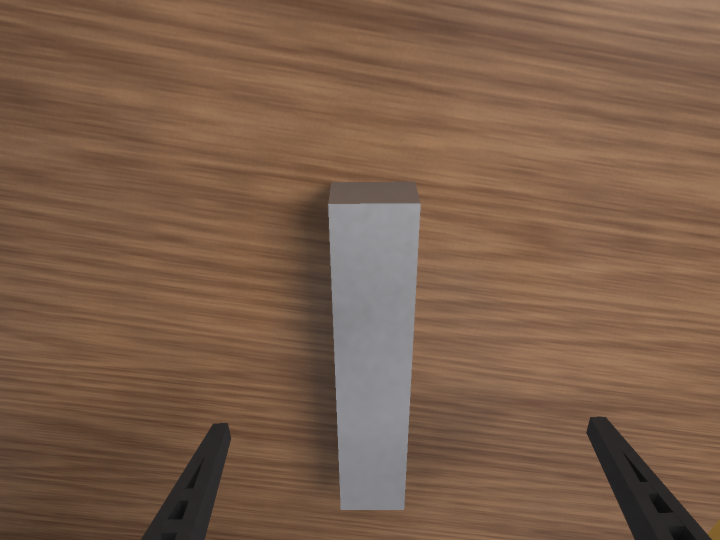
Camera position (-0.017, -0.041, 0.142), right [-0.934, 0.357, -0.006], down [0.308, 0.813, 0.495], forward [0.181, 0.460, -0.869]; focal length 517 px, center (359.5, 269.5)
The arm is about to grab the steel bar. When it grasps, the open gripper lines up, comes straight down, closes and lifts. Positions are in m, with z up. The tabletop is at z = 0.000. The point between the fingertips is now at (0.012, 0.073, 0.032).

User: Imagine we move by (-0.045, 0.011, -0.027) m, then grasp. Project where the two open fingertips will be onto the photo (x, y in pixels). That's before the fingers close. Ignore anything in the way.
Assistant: (382, 357) and (701, 351)

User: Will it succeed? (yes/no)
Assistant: no

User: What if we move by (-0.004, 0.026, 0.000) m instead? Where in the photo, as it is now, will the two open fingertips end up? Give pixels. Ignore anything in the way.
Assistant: (279, 480) and (614, 475)

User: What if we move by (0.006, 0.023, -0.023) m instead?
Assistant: (259, 430) and (557, 425)

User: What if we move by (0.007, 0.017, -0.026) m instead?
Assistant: (251, 411) and (549, 406)
